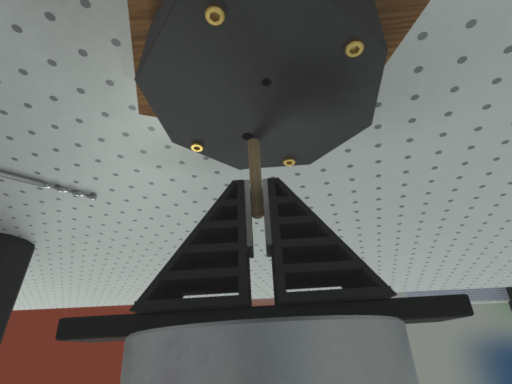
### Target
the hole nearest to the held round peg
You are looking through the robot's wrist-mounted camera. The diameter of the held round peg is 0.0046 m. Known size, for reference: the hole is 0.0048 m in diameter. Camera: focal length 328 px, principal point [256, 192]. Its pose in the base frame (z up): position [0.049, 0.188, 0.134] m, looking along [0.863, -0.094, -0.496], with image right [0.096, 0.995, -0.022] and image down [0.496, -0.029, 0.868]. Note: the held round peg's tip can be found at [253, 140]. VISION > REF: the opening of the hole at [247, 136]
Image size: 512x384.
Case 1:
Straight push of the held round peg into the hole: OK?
Not yet. Tilt the held round peg's back end 4° to the left and 3° nearer to the camera, pivoting on its tip. Shift the held round peg 2 mm to the left and 2 mm nearer to the camera. Then push it straight in.
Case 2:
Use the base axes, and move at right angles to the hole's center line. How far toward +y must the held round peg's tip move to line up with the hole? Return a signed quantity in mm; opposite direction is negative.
-2
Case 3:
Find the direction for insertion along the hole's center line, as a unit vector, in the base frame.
[0.00, 0.00, -1.00]
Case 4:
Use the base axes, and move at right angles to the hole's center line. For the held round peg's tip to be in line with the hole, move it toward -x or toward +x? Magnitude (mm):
-x, 2 mm
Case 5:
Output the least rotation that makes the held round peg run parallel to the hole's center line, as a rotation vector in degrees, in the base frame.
[4, -4, 0]
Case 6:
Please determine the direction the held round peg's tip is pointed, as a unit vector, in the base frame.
[-0.07, -0.07, -1.00]
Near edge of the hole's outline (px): [247, 132]
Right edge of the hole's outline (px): [253, 136]
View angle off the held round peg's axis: 55°
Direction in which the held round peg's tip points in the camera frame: [-0.05, -0.89, 0.44]
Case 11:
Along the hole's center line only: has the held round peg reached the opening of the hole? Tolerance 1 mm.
Yes
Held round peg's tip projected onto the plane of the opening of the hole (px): [253, 139]
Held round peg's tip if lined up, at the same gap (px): [247, 137]
